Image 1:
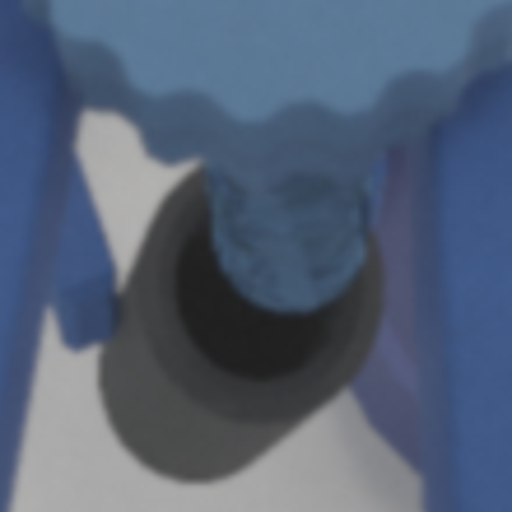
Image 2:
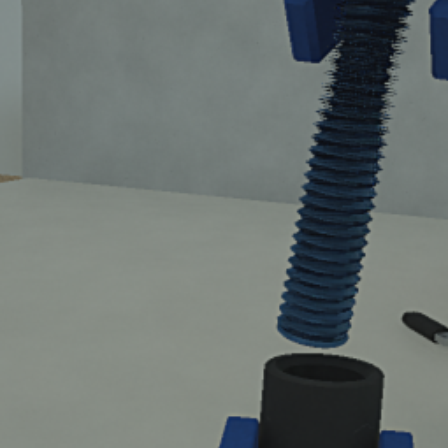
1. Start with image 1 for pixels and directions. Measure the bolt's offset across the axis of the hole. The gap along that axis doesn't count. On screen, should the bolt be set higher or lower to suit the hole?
lower
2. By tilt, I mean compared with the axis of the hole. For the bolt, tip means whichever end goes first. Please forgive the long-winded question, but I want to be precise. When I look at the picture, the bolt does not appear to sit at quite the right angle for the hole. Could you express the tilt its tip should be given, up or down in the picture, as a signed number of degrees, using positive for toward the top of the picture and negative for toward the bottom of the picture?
+5°
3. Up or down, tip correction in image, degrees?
Up 5°
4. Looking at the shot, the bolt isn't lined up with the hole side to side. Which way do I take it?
Left
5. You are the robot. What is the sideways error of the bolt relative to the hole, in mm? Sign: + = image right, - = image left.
+1.6 mm
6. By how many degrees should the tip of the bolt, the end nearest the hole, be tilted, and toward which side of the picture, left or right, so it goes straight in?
8° to the left
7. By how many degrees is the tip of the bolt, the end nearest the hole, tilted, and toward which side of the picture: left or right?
8° to the right
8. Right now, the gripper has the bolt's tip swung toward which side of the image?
Right
